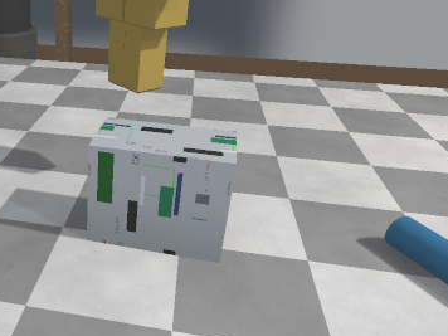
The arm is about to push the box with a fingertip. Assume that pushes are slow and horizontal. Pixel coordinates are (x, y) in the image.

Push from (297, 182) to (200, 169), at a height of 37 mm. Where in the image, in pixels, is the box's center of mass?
(160, 186)

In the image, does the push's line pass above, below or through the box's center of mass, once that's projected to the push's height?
Through it

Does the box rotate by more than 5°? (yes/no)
no
